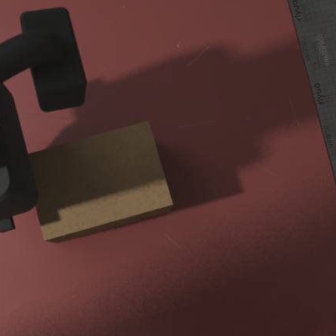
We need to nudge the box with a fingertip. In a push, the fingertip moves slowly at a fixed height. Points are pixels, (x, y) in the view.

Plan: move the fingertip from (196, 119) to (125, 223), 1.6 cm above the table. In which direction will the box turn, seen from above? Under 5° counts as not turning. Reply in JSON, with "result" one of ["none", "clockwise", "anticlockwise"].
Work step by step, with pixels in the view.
In the view, it goes mostly down.
The center of mass is at (100, 185).
The push's line passes right of the center of mass.
Pushing down, right of the center of mass, turns it clockwise.
Answer: {"result": "clockwise"}
